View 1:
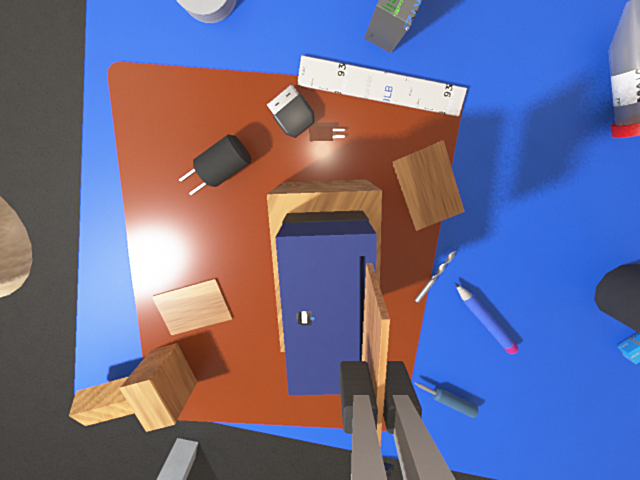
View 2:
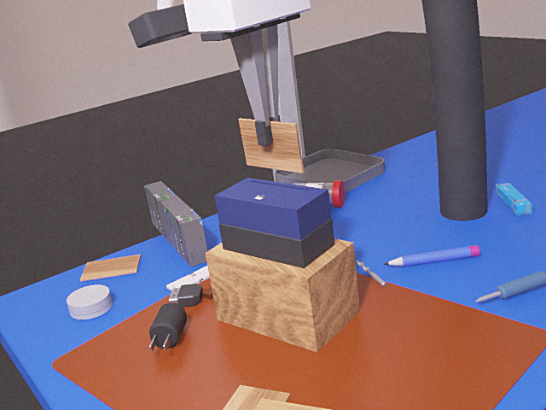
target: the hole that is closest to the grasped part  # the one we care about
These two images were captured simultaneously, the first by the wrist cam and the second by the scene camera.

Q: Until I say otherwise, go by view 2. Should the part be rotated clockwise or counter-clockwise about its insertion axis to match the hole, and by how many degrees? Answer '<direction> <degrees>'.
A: counter-clockwise 2
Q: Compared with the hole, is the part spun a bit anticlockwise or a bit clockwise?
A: clockwise
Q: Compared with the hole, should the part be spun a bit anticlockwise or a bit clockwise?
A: anticlockwise
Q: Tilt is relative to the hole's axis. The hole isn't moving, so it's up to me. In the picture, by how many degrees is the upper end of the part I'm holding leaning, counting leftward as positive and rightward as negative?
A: 2°
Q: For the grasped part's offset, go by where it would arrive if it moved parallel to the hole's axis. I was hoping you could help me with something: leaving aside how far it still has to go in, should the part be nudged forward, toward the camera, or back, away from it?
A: forward
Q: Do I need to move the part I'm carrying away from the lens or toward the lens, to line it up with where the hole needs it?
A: I need to move it toward the lens.
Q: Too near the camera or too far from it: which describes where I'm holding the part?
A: Too far from it.
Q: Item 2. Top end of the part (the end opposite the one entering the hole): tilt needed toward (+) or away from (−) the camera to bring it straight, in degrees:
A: -2°
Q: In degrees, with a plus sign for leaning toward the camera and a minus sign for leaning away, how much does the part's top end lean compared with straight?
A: +2°
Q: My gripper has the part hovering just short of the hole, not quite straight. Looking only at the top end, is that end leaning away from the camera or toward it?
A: Toward the camera.
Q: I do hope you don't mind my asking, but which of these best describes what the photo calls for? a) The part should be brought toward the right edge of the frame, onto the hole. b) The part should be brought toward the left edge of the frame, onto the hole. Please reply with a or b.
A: a
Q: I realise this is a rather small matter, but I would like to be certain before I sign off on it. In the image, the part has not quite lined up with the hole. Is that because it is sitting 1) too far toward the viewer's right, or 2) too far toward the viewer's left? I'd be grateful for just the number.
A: 2
